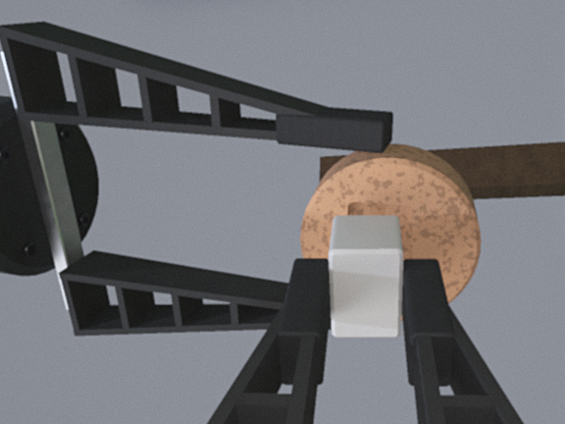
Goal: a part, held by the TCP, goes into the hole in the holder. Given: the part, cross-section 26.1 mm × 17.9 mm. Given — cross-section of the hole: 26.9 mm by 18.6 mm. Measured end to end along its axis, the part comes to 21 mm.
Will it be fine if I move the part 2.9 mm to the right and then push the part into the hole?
No. Swing the part's back end 6° to the left, pivoting on its leading end. Then make that move, and guide it straight in.
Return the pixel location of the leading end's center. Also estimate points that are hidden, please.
(366, 256)
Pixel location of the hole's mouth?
(378, 246)
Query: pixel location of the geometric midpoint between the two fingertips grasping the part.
(366, 281)
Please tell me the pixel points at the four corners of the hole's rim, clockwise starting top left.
(347, 201), (413, 205), (407, 288), (346, 284)
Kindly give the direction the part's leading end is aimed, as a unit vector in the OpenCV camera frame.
[0.02, -0.48, 0.87]
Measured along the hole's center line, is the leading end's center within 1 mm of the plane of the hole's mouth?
No
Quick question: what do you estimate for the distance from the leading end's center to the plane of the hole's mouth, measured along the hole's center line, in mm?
7.3
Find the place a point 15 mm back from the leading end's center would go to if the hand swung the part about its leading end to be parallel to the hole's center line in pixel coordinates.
(360, 282)
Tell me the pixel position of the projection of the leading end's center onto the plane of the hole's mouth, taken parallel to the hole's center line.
(368, 245)
